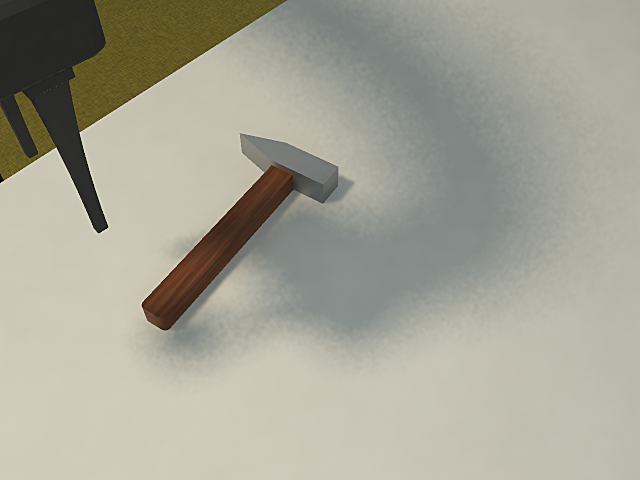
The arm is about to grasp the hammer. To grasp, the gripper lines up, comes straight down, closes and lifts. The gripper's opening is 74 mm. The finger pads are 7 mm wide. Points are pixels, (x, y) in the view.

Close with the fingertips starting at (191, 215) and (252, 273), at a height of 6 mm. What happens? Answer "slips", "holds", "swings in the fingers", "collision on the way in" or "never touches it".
swings in the fingers
